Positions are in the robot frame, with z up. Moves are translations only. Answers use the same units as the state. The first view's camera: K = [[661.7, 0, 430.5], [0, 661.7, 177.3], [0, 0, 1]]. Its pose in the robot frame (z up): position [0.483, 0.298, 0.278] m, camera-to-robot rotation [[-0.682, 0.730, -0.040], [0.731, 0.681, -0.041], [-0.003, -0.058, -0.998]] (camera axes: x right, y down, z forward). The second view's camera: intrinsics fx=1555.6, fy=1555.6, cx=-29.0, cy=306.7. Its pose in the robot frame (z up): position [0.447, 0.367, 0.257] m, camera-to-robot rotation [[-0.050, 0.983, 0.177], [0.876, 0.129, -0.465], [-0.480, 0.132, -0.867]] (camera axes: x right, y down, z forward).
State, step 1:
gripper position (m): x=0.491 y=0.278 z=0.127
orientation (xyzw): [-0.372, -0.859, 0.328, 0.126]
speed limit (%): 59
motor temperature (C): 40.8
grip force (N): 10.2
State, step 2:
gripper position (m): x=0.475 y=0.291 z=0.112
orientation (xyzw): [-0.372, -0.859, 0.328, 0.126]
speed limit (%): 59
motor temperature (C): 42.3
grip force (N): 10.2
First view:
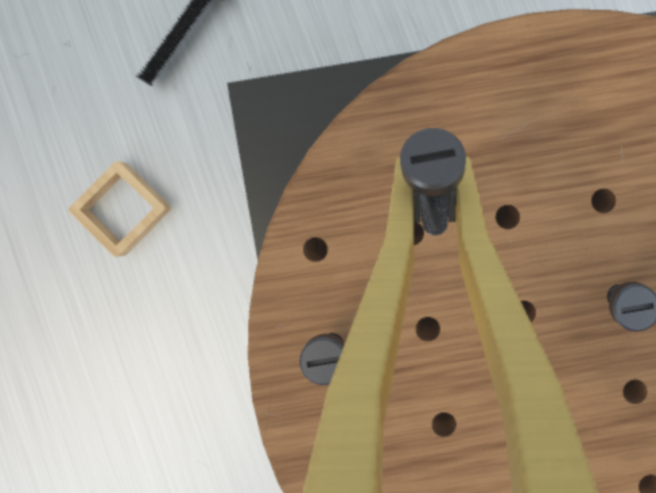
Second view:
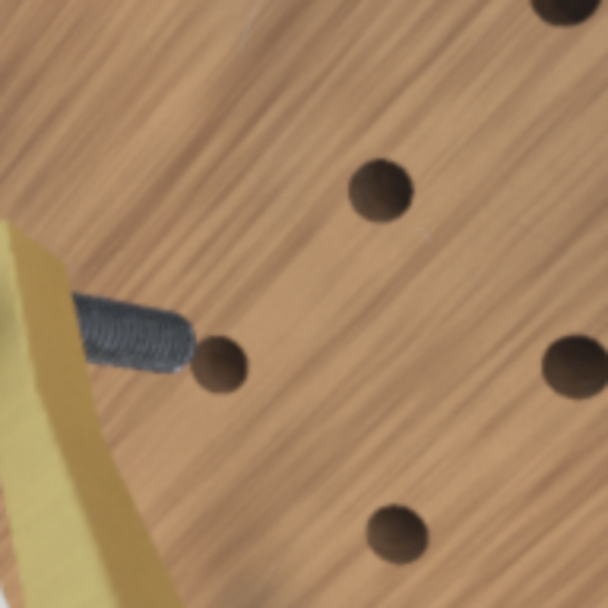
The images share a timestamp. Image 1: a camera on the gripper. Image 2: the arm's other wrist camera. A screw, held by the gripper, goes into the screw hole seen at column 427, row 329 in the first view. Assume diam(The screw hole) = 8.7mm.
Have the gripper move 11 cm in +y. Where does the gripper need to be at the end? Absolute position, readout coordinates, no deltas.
x=0.475 y=0.401 z=0.112
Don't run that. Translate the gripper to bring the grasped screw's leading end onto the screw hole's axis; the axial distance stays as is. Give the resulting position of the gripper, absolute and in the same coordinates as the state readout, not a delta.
x=0.505 y=0.316 z=0.109
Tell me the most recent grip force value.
10.2 N
